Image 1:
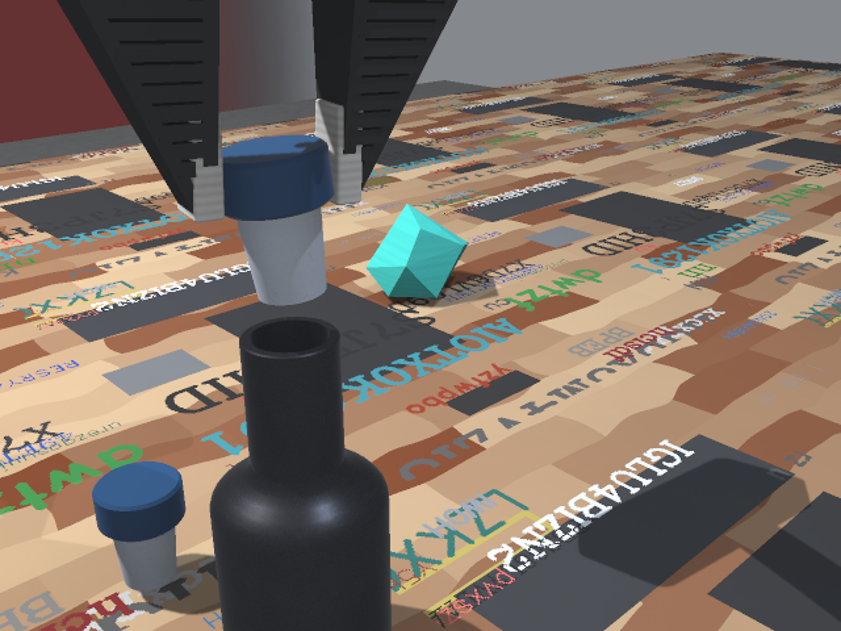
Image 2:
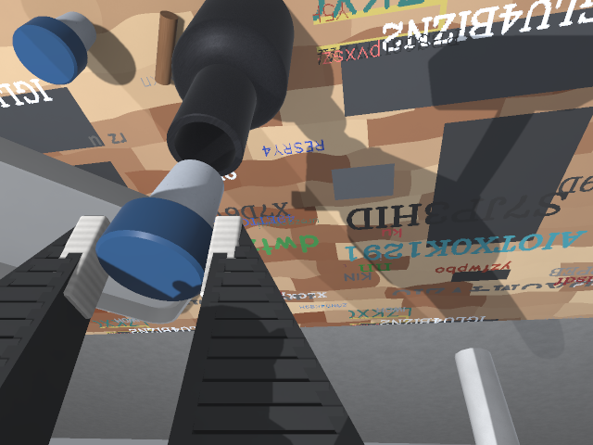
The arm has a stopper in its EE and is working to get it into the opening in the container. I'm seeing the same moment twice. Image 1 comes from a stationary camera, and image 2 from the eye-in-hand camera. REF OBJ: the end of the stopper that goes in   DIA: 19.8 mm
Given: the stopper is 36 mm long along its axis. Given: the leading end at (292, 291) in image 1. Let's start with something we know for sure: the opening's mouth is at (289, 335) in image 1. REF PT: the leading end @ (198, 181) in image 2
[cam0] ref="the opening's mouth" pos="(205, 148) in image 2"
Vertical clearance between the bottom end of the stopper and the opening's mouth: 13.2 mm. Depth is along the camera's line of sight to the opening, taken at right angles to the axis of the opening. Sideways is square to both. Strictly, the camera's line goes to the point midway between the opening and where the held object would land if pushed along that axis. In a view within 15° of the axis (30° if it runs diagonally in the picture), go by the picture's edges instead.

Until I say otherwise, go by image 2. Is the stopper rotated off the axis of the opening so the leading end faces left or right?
Right

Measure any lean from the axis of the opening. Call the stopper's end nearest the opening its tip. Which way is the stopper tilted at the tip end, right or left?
Right

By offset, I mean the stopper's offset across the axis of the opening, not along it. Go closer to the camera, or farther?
Closer.

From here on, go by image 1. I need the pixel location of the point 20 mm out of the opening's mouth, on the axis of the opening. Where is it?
(285, 261)

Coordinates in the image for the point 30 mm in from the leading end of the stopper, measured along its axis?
(272, 173)

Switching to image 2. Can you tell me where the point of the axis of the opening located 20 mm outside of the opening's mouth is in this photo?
(190, 188)

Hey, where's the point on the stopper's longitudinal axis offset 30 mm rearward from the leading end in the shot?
(159, 254)

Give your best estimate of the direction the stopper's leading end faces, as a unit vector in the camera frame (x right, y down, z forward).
[0.14, -0.70, 0.70]

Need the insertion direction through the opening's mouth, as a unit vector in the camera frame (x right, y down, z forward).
[0.05, -0.73, 0.68]

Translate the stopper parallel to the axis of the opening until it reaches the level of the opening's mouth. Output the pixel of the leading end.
(207, 156)

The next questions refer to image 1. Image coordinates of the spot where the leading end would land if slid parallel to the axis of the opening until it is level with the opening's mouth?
(295, 340)
